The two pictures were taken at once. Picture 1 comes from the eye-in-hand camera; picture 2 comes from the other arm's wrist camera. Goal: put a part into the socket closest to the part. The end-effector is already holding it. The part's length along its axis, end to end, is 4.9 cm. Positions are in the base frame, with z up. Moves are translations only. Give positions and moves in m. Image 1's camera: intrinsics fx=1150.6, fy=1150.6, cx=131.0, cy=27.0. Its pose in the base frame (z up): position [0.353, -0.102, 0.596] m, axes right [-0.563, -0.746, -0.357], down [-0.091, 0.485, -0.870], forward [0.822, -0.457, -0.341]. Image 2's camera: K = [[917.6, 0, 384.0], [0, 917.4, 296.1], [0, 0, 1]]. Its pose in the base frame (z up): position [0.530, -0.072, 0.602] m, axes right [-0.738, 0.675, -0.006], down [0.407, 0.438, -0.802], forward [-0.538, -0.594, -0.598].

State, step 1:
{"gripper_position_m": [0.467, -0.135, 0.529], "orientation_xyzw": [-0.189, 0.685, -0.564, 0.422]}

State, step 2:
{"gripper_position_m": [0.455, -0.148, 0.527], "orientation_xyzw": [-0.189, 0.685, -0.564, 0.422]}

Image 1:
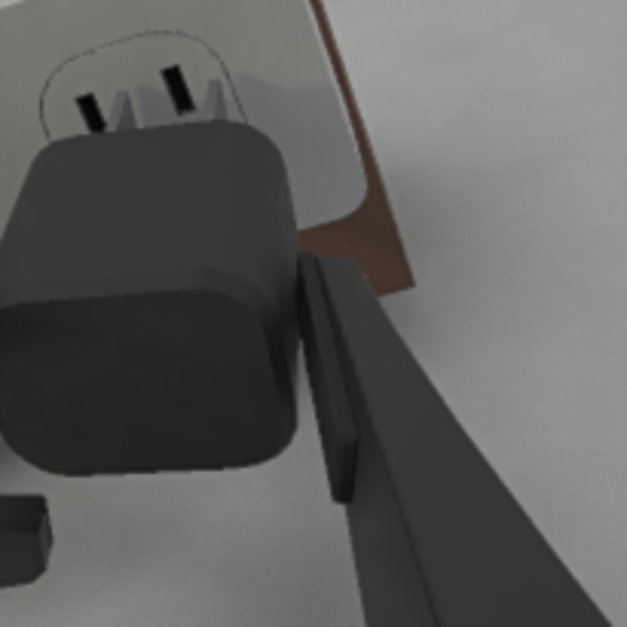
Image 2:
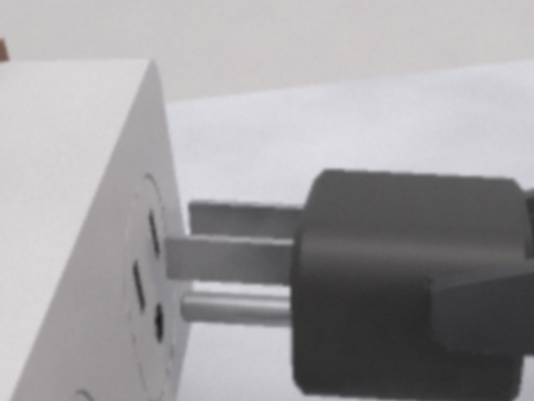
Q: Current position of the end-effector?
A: [0.455, -0.148, 0.527]
